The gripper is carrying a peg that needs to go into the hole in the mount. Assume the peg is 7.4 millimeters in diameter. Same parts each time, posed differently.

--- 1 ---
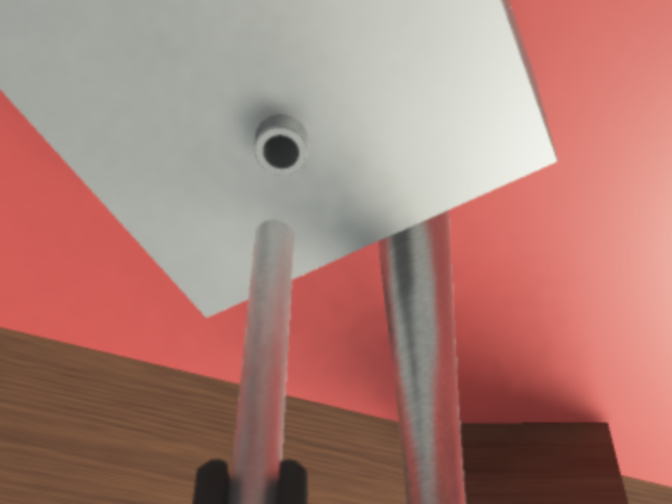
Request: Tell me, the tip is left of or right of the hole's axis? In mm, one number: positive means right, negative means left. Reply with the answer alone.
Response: 0.0
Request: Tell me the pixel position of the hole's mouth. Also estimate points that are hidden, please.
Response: (281, 152)
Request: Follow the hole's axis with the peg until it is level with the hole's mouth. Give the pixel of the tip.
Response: (281, 152)

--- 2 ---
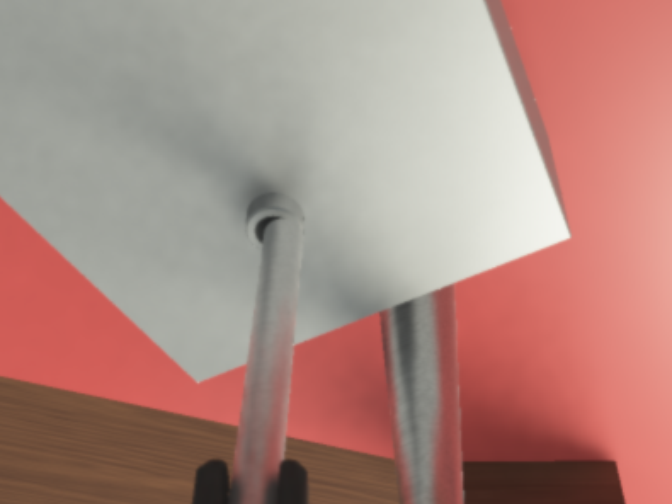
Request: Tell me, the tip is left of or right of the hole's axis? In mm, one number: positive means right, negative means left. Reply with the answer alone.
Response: 1.8
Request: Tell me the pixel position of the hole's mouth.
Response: (274, 232)
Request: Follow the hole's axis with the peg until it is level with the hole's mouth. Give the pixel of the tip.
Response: (284, 220)
